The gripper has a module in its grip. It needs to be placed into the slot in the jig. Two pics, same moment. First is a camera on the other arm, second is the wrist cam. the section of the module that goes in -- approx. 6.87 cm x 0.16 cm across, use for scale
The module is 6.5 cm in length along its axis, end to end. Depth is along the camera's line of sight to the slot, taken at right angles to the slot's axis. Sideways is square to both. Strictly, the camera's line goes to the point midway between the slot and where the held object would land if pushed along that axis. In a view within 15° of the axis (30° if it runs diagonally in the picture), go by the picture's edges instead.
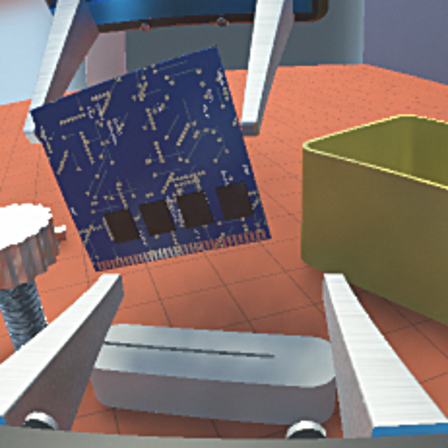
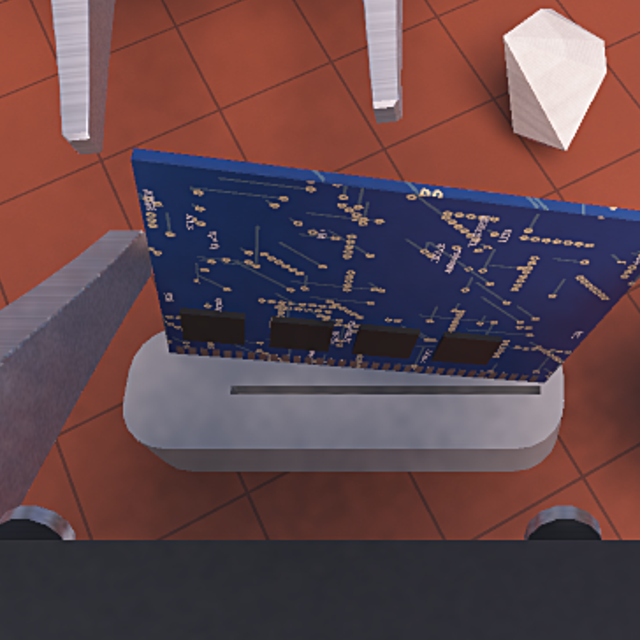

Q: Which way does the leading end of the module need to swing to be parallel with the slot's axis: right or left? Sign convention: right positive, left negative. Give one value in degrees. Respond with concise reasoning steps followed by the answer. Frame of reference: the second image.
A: Leading end at (365, 365)
50 mm back along its center line: (407, 244)
If it were straight, that would be at (319, 238)
The difference has a component of 81.1 px right
At about 7.37 px/mm, that's 81.1 / 7.37 = 11.0 mm
Its tail end leans asin(11.0 / 50) = 13° that way, so its leading end points left
Answer: 13
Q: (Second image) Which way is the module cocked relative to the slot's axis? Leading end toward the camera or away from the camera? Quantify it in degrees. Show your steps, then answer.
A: Leading end at (365, 365)
50 mm back along its center line: (407, 244)
If it were straight, that would be at (319, 238)
The difference has a component of 27.6 px toward the camera
At about 6.42 px/mm, that's 27.6 / 6.42 = 4.3 mm
Its tail end leans asin(4.3 / 50) = 5° that way, so its leading end points away from the camera
Answer: away, 5 degrees
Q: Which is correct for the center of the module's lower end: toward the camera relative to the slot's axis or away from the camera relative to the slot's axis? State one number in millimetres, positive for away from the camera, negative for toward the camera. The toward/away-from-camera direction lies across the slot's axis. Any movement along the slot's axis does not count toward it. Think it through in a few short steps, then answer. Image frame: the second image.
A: The second image: leading end at (365, 365), slot at (385, 389)
The first image: leading end at (177, 255), slot at (184, 349)
Let g be the gap along the axis, d the offset away from the second image's camera, and s the offset to the right in the second image
s ≈ -2.3 mm
In the second image it looks 5.5 mm out along the axis: 0.34 g + 0.94 d + 0.02 s = 5.5
In the first image it looks 33.1 mm out along the axis: 0.79 g - 0.62 d - 0.01 s = 33.1
Solving: g = 36.2 mm, d = -7.2 mm
Answer: -7.2
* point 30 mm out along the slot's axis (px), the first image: (174, 282)
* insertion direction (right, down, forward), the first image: [0.01, 0.85, 0.53]
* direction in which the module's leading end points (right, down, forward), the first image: [0.25, 0.84, 0.49]
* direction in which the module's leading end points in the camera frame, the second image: [-0.24, 0.43, 0.87]
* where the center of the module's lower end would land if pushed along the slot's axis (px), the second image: (385, 422)
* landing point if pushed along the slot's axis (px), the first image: (187, 338)
